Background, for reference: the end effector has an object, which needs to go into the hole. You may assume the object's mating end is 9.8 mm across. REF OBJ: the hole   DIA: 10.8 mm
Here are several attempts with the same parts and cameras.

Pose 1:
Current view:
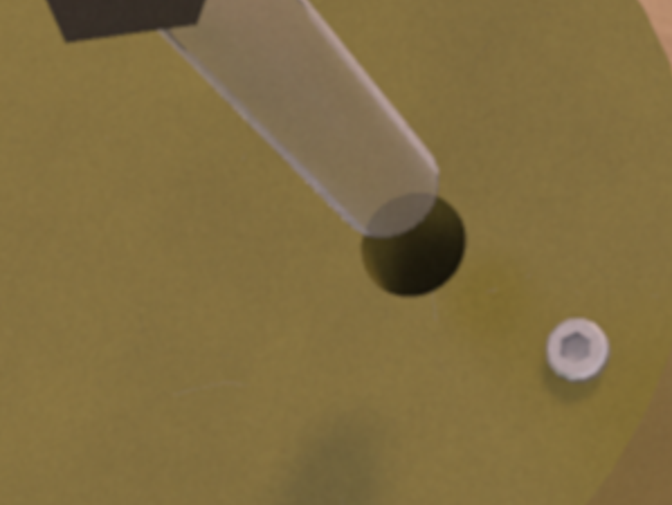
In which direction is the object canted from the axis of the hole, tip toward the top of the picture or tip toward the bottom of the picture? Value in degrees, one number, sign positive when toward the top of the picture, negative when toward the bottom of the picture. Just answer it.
0
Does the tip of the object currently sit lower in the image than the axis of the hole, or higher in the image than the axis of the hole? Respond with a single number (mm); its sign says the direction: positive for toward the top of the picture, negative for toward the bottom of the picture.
-0.6
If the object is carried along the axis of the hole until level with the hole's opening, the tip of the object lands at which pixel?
[441, 246]
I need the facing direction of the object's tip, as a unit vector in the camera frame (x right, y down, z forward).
[0.39, 0.43, 0.82]

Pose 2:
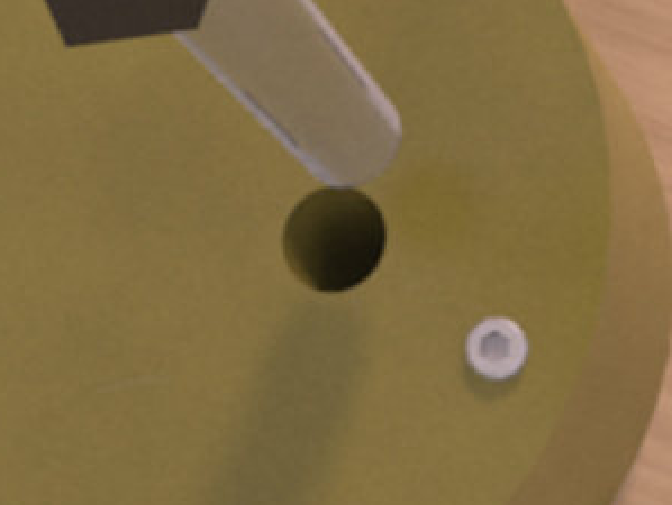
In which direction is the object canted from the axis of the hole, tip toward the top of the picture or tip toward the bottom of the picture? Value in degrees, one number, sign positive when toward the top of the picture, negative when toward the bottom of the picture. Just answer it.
-2
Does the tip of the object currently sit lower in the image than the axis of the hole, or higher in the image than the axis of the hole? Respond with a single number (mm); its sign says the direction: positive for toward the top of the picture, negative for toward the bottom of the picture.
5.9
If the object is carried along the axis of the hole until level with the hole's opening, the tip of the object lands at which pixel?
[392, 174]
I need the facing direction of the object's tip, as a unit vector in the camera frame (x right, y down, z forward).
[0.34, 0.38, 0.86]

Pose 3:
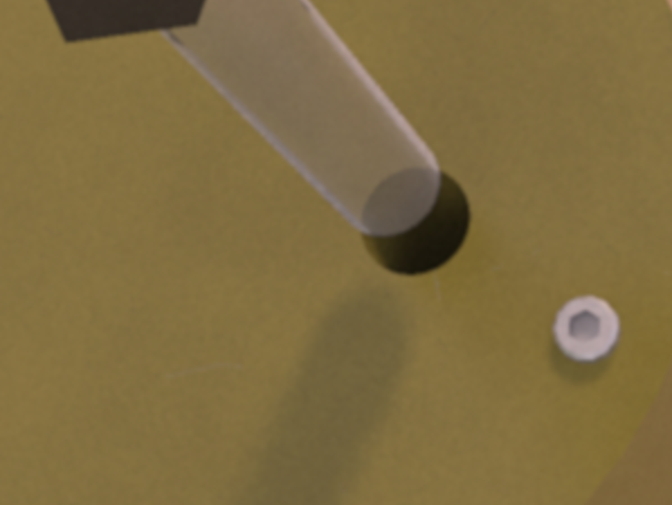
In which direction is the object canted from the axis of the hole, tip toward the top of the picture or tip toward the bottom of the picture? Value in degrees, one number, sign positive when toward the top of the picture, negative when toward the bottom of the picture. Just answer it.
0
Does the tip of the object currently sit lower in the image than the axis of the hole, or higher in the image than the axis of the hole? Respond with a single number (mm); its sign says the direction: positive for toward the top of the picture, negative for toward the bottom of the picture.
0.1
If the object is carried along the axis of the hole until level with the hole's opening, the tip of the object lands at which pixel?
[418, 219]
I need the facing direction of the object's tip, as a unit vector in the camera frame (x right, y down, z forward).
[0.39, 0.43, 0.82]
